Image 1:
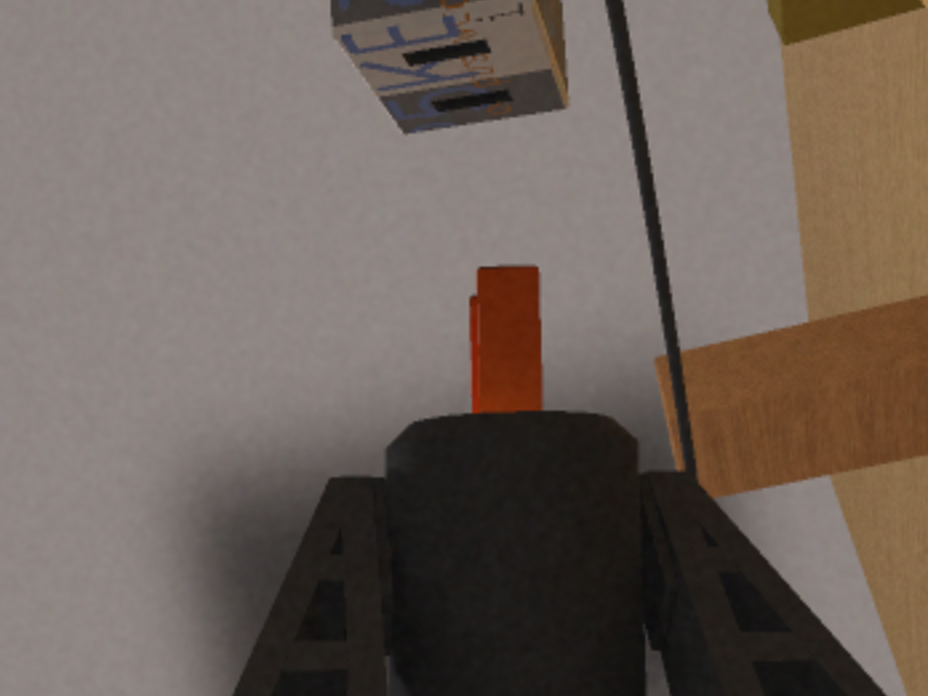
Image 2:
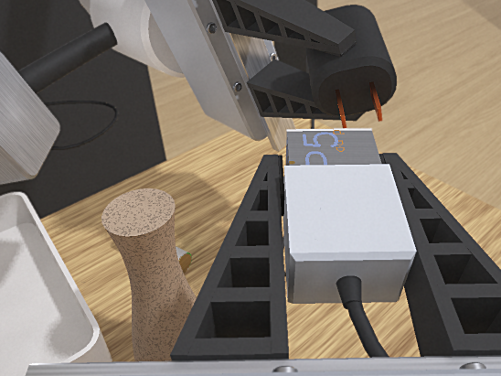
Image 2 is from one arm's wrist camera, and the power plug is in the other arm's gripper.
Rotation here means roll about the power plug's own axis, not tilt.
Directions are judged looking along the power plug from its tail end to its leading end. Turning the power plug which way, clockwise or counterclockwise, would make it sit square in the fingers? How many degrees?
3.2 degrees clockwise
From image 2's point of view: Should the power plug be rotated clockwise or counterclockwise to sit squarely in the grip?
Counterclockwise
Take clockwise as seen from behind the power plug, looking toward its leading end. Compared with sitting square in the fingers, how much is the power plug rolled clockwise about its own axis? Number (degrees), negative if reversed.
-3.2
